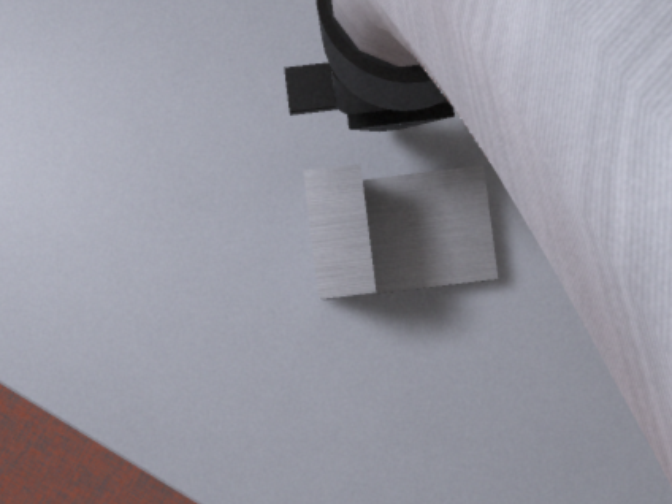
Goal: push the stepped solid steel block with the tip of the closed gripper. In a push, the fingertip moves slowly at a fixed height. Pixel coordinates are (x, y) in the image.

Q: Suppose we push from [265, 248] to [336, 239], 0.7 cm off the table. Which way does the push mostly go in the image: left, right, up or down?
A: right

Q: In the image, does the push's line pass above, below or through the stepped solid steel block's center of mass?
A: Through it

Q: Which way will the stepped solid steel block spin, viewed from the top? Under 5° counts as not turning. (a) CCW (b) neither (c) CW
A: b
